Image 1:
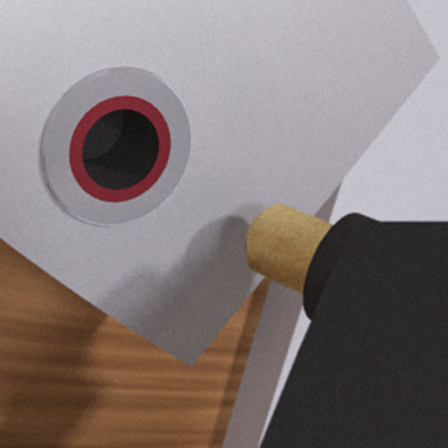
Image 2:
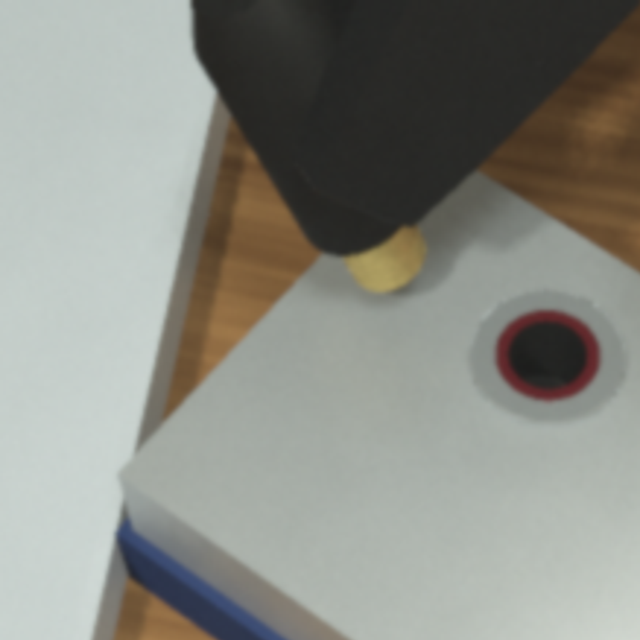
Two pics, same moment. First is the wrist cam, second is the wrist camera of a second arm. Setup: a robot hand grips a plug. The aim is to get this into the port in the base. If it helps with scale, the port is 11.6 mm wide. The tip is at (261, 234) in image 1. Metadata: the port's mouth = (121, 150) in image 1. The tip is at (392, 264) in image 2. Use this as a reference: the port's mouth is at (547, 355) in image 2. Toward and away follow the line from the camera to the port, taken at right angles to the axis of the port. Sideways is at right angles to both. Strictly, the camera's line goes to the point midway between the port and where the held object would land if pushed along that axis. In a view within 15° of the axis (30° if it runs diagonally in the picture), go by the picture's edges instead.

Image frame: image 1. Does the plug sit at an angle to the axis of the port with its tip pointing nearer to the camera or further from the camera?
nearer

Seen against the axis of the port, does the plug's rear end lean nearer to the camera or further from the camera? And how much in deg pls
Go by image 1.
further, 16.4°

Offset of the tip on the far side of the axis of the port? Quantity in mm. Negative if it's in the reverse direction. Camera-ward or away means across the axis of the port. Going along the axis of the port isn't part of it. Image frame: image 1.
25
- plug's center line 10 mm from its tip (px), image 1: (314, 258)
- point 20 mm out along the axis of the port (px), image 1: (185, 202)
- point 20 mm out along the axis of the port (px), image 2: (557, 268)
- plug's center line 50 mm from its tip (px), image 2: (251, 10)
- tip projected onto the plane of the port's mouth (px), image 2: (392, 287)
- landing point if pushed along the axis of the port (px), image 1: (243, 221)
